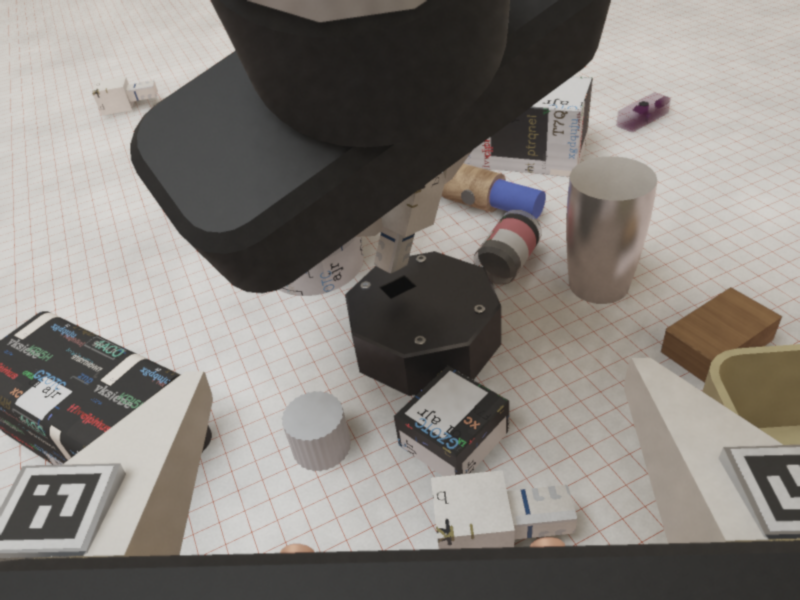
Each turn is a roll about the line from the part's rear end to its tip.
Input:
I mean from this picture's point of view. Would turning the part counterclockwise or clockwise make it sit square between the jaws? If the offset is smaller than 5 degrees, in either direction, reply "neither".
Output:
clockwise

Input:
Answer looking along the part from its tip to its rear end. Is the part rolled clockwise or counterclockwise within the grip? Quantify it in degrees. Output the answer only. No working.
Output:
clockwise, 24 degrees

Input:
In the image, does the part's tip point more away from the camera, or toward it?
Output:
away

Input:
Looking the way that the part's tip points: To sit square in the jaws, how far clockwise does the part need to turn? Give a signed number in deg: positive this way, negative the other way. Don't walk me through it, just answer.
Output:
24
